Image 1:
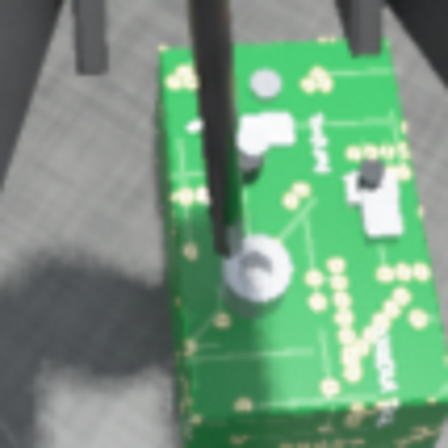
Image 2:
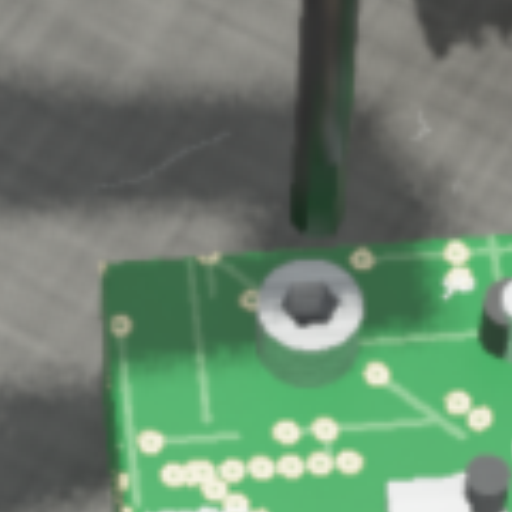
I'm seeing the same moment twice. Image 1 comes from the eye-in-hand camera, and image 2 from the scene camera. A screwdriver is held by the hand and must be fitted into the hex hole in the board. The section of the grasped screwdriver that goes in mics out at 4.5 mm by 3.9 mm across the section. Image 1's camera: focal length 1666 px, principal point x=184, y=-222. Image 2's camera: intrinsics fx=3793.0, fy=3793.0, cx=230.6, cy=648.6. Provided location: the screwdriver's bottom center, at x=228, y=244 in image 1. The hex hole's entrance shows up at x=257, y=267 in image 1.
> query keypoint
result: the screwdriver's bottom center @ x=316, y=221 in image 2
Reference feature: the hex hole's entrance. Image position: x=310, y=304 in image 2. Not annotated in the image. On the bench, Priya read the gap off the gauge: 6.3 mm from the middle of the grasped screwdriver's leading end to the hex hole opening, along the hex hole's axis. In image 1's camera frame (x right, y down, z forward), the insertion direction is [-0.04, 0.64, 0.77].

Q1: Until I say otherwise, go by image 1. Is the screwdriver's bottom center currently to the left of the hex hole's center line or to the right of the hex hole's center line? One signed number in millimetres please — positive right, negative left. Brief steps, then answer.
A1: Bottom at x=228, y=244, hex hole at x=257, y=267
Gap along the axis ≈ 6.3 mm
Pushed straight in, it lands at x=225, y=264
Its miss has a component of 31.4 px left
Scale that way ≈ 7.66 px/mm
Offset = 31.4 / 7.66 = 4.1 mm
Answer: -4.1
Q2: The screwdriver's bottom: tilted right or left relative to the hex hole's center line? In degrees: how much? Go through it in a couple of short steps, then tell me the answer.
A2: Bottom at x=228, y=244
50 mm back along its center line: x=211, y=43
If it were straight, that would be at x=259, y=41
The difference has a component of 46.4 px left
At about 9.52 px/mm, that's 46.4 / 9.52 = 4.9 mm
Its back end leans asin(4.9 / 50) = 6° that way, so its bottom points right
Answer: Right, 6°
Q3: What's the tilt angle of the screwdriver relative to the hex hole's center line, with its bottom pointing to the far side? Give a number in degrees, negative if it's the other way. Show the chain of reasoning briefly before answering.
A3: Bottom at x=228, y=244
50 mm back along its center line: x=211, y=43
If it were straight, that would be at x=259, y=41
The difference has a component of 9.4 px to the near side
At about 8.23 px/mm, that's 9.4 / 8.23 = 1.1 mm
Its back end leans asin(1.1 / 50) = 1° that way, so its bottom points to the far side
Answer: 1
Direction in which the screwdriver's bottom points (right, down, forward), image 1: [0.06, 0.64, 0.77]
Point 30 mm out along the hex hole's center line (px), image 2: x=327, y=99
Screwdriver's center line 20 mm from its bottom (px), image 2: x=326, y=60
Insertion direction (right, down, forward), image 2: [-0.03, 0.44, 0.90]
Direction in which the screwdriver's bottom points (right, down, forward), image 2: [-0.02, 0.53, 0.85]
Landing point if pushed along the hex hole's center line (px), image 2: x=313, y=262
